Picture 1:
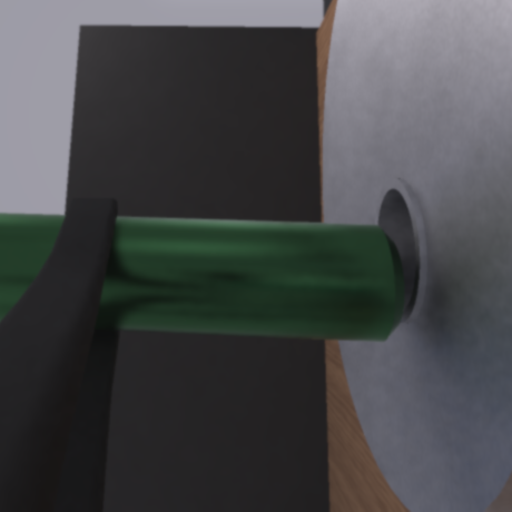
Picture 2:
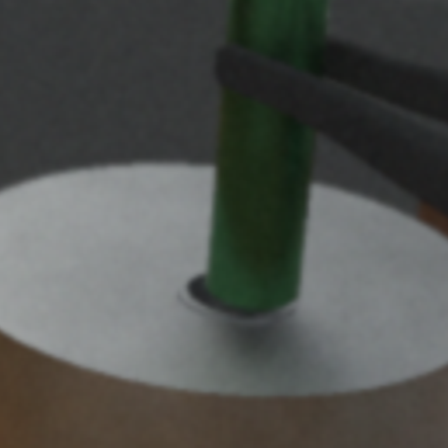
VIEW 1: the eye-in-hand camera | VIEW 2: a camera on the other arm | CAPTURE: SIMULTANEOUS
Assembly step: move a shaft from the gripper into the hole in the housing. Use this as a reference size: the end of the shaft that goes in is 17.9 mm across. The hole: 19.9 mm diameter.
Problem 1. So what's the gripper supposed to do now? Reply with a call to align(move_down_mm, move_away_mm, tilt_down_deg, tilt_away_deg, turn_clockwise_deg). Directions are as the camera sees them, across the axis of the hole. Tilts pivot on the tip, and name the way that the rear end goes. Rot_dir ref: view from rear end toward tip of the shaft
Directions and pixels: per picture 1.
align(-5.4, 3.7, 0, 0, 0)

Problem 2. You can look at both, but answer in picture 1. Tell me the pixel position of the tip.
[389, 282]

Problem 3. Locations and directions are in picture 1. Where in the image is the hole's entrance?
[394, 248]

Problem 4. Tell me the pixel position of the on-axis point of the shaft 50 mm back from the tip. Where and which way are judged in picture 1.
[79, 270]

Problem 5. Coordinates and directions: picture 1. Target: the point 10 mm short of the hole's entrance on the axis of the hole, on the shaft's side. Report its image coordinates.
[333, 246]

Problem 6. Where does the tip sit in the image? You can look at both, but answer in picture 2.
[251, 296]

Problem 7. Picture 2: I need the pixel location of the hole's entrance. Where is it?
[237, 292]

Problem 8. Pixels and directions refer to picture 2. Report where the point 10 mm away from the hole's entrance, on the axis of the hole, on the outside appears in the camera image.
[241, 245]

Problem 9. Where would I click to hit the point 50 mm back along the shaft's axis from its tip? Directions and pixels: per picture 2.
[274, 44]

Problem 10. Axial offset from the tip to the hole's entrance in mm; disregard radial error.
2.2 mm

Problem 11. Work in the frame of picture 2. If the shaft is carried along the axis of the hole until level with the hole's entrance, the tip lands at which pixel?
[250, 306]

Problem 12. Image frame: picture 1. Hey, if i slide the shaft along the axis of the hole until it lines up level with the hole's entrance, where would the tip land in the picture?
[403, 282]
